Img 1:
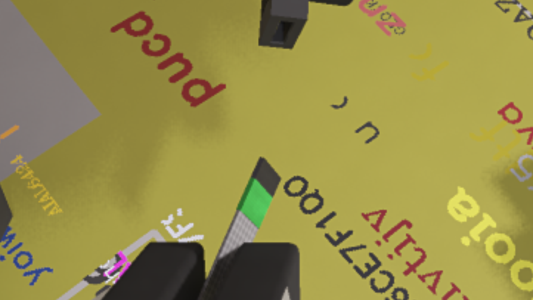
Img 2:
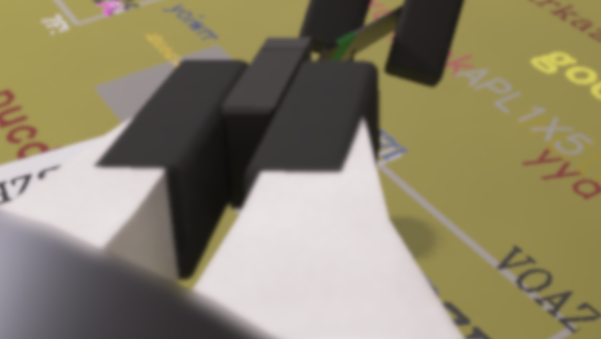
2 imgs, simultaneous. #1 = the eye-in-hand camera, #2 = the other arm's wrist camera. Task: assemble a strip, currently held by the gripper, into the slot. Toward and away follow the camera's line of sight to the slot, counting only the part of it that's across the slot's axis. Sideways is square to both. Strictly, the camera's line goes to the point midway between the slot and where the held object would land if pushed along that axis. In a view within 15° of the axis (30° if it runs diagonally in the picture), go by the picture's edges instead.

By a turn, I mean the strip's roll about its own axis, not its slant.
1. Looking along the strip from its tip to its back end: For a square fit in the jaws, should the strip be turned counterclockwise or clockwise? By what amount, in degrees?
counterclockwise, 16 degrees

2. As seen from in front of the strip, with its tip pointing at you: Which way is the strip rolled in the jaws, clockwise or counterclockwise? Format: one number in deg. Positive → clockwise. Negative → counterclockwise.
16

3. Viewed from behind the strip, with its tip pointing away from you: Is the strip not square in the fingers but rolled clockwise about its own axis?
no
